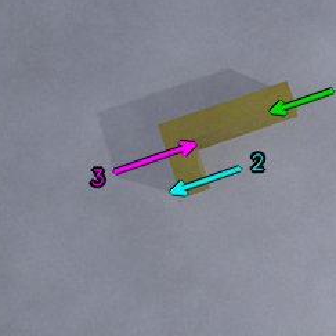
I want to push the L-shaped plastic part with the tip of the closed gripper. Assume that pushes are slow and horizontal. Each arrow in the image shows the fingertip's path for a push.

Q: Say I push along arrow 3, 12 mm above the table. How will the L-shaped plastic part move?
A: It slides along with almost no turn.
